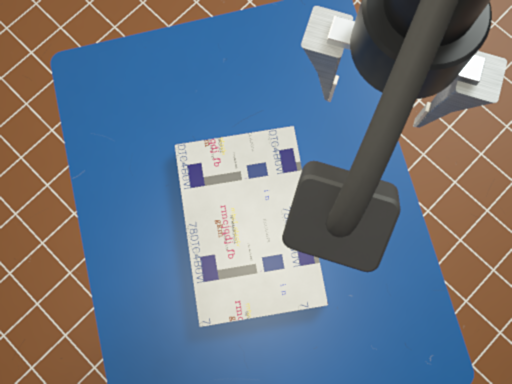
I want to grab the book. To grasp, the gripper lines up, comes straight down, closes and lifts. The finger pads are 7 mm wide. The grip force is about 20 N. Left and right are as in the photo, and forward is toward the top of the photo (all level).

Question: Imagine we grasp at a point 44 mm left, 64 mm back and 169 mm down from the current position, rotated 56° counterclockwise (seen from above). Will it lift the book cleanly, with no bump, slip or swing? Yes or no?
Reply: No
